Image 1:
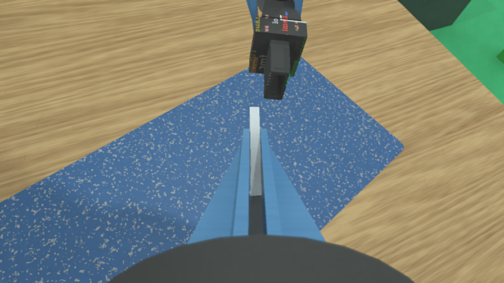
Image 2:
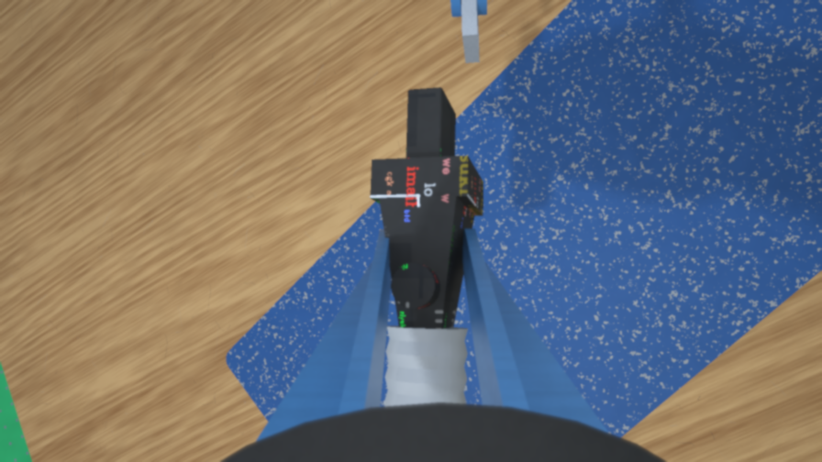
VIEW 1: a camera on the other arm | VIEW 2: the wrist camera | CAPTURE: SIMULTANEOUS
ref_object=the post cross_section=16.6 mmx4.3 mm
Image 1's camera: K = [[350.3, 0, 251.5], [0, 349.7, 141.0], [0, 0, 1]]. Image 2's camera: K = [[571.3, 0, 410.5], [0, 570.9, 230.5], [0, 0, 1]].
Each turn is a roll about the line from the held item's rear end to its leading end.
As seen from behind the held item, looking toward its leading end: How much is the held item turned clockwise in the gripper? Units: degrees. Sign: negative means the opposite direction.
-13.4
